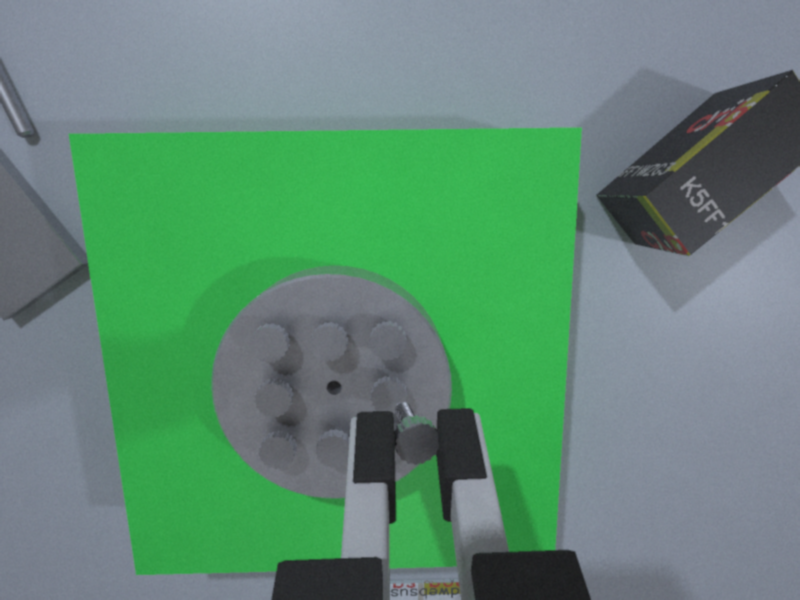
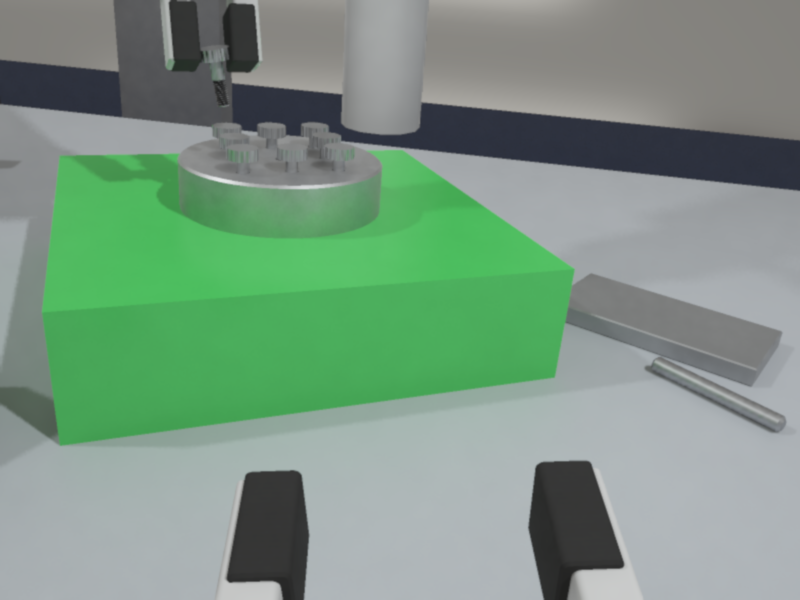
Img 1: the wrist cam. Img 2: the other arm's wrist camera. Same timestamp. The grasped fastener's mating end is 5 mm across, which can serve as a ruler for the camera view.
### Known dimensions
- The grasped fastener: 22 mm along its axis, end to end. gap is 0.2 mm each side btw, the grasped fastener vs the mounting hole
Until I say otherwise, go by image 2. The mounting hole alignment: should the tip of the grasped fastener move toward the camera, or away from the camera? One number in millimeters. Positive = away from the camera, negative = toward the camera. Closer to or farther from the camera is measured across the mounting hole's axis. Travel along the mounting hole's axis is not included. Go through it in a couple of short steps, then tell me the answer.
Image 2: tip at (223, 105), mounting hole at (281, 158)
Image 1: tip at (402, 408), mounting hole at (334, 387)
Let g be the gap along the axis, d the offset away from image 2's camera, and s the offset to the right in image 2
s ≈ -22.4 mm
In image 2 it looks 19.5 mm out along the axis: 0.97 g + 0.25 d + 0.01 s = 19.5
In image 1 it looks 0.9 mm out along the axis: 0.4 g + 0.91 d + 0.11 s = 0.9
Solving: g = 21.9 mm, d = -5.9 mm
Final answer: 5.9
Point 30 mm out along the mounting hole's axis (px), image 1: (322, 428)
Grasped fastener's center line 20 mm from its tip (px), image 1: (416, 441)
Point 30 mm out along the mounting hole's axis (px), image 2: (281, 84)
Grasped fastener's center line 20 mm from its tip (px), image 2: (213, 52)
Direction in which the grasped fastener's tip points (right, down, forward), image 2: [0.08, 0.88, 0.46]
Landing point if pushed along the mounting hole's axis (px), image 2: (224, 161)
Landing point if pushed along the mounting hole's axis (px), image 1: (400, 381)
